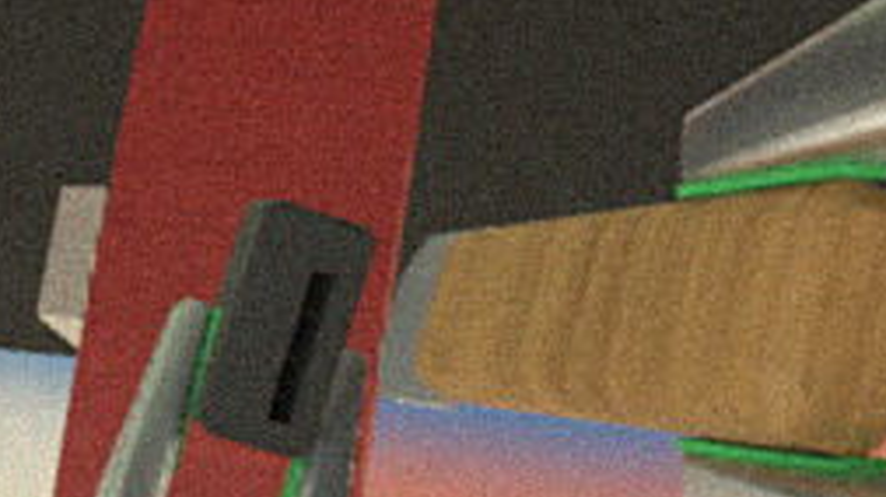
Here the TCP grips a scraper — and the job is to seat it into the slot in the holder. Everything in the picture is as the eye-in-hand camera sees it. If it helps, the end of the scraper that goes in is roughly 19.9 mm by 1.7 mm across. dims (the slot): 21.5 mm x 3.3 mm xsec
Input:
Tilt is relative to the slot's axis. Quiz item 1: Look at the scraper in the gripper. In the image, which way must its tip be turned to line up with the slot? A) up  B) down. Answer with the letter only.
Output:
A
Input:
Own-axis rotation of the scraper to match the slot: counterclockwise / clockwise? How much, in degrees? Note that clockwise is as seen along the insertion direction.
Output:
0°
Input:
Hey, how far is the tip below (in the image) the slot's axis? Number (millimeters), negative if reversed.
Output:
-5.7
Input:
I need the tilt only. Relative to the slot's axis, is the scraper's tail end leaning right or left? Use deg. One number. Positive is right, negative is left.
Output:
3
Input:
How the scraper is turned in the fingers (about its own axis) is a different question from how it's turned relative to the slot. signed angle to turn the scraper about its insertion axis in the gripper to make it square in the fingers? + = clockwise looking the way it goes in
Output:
-17°
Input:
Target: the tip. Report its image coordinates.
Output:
(392, 318)
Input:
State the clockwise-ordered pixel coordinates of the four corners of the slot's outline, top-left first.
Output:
(313, 269), (336, 277), (289, 426), (266, 419)
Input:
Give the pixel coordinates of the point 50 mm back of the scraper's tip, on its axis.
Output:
(538, 318)
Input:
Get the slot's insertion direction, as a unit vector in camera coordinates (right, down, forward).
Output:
[-0.26, -0.09, 0.96]
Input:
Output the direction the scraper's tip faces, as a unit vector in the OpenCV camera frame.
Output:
[-0.31, -0.02, 0.95]
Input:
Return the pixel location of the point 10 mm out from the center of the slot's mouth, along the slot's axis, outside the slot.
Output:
(315, 354)
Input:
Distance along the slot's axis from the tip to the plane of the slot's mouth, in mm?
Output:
Can't tell exactly when looking along the axis: probably 6 to 32 mm. A look from the side would help.
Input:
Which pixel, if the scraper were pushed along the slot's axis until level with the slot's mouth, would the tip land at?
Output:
(348, 306)
